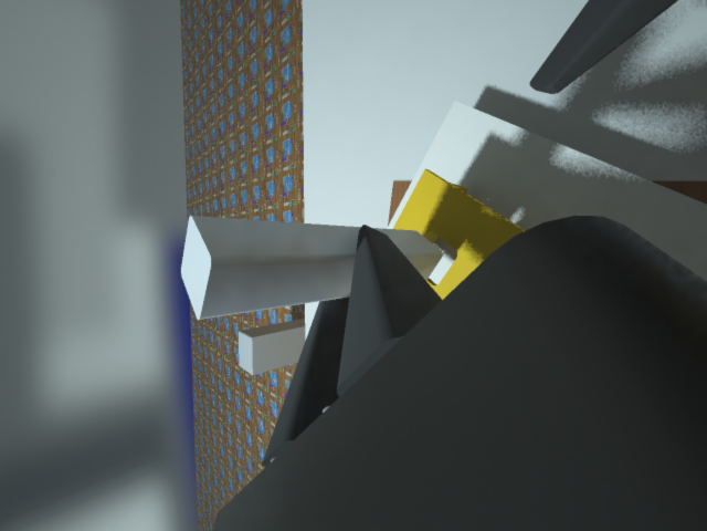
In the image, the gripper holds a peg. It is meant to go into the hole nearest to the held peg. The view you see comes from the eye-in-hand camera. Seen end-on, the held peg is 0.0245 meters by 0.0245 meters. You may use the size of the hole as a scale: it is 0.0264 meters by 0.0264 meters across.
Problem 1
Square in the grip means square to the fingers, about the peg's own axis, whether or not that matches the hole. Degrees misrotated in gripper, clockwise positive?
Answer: -9°

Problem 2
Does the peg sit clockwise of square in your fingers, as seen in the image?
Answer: No

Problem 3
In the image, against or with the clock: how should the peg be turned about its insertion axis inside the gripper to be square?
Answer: with the clock
